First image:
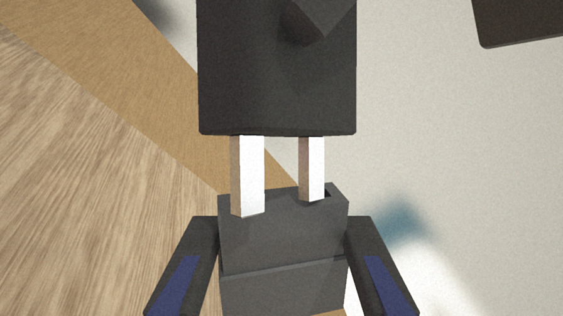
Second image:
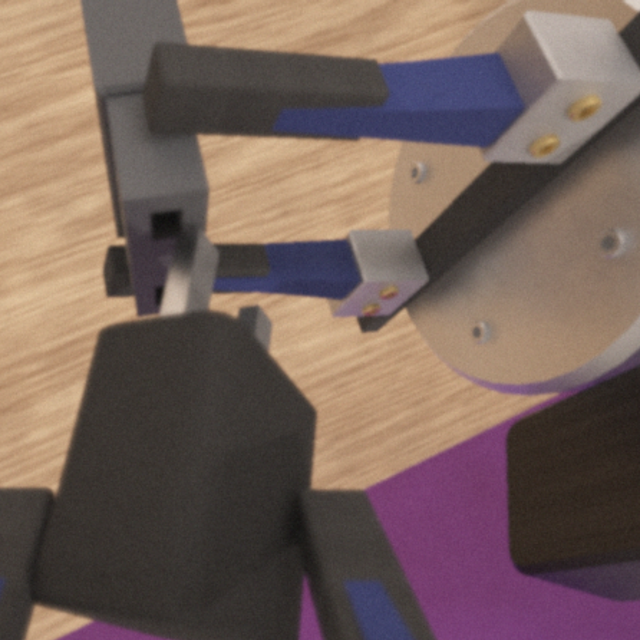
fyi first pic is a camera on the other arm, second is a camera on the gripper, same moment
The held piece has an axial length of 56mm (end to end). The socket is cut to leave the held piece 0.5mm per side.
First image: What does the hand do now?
Swing the held piece's tail end 20° toward the viewer, pivoting on its tip. Turn it 31° clockwise, as seen from its tail end. Move the held piece 10.3 mm away from the viewer. Then slide it straight in.

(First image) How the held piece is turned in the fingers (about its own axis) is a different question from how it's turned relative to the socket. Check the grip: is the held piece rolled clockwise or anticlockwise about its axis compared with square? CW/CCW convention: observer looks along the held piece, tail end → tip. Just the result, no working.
anticlockwise
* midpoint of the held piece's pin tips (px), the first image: [283, 207]
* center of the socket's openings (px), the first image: [281, 198]
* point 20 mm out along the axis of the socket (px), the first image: [281, 132]
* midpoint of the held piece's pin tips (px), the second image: [229, 279]
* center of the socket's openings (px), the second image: [167, 263]
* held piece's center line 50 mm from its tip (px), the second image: [179, 586]
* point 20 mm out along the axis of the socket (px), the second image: [188, 373]
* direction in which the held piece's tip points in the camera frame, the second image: [0.17, -0.88, 0.44]
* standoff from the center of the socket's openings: 3.6 mm
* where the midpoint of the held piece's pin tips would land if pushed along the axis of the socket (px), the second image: [225, 261]
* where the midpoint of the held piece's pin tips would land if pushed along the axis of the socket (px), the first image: [283, 219]
